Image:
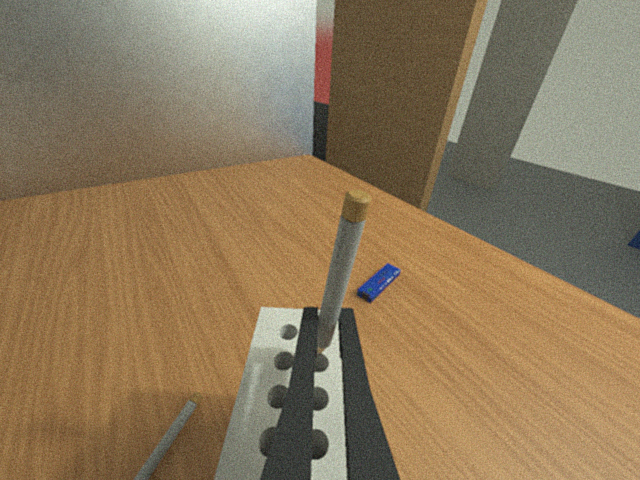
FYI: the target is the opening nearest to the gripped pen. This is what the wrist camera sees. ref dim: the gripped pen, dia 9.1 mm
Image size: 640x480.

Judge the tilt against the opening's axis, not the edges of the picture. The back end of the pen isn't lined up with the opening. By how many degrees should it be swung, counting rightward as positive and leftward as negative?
-6°
